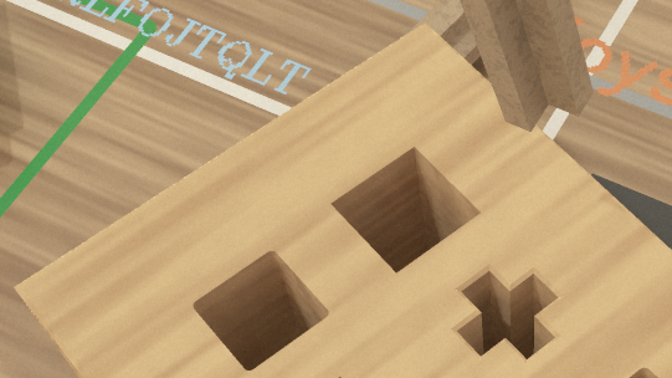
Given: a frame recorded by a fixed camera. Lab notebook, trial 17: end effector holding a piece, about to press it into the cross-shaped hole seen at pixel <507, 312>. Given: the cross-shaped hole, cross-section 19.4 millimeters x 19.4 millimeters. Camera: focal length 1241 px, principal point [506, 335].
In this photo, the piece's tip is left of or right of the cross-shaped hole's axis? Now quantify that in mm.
6.6 mm right
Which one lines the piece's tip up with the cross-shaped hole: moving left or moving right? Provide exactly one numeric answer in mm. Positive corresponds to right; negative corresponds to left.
-6.6
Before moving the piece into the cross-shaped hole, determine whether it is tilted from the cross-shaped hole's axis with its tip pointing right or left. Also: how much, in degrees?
11° right
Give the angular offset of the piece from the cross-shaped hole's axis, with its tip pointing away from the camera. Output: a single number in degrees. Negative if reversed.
5
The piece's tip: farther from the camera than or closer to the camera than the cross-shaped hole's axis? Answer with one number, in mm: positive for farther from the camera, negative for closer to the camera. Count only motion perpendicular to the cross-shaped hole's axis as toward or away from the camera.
26.7
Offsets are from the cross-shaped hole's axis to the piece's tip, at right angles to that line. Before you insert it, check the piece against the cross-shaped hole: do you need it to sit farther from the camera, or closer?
Closer
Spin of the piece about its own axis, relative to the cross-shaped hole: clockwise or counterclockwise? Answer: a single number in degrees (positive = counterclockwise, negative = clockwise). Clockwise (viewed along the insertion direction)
18
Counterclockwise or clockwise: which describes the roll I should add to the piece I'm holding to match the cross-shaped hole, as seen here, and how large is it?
Clockwise, 18°.
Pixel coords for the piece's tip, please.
[543, 89]
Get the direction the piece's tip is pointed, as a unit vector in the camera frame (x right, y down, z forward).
[0.20, 0.39, 0.90]
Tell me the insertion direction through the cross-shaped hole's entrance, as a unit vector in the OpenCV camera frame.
[0.01, 0.47, 0.88]
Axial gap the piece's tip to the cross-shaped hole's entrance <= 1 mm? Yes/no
no
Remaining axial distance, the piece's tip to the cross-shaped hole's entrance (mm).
32.9 mm
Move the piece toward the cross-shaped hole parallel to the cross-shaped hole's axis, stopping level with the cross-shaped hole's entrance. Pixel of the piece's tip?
[541, 195]
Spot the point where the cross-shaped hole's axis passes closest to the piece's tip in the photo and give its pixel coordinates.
[505, 216]
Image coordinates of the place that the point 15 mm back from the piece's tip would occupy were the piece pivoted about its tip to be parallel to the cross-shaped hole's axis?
[545, 31]
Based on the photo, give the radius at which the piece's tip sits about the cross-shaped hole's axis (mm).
27.5
